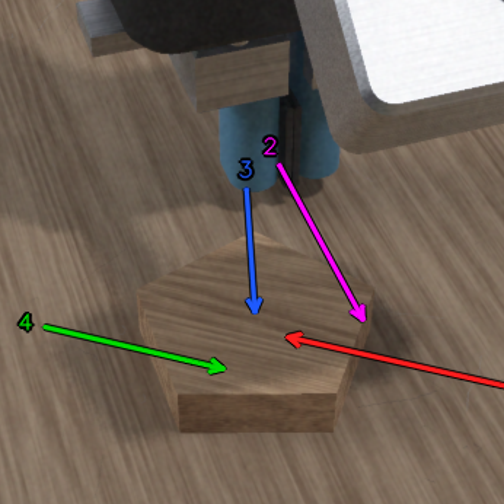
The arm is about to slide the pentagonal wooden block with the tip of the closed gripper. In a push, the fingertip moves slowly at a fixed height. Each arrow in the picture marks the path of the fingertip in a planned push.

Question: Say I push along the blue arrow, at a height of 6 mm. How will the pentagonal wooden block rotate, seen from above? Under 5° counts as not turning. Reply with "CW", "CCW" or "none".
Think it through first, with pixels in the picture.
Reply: The push goes from [246, 189] to [254, 311].
In the picture, it goes mostly down.
The center of mass is at [255, 336].
The push's line passes through the center of mass.
Pushing down, through the center of mass, slides it with almost no turn.
Answer: none
